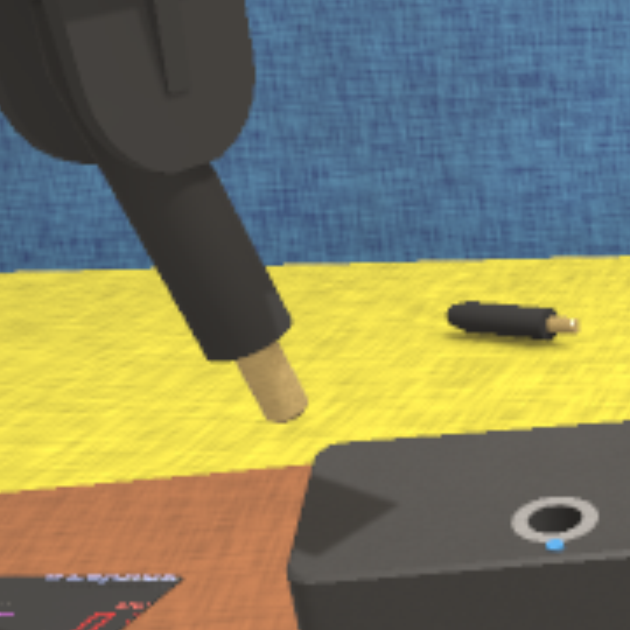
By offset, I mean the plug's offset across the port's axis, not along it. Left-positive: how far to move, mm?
-28 mm

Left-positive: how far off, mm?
28 mm

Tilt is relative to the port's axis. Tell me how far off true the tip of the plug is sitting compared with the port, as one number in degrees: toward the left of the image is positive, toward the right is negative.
-15°

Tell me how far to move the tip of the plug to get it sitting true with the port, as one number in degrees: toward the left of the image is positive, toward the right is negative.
15°

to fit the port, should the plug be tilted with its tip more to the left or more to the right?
left

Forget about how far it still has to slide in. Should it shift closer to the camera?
Yes

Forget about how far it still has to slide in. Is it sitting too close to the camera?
No

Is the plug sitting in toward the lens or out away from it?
out
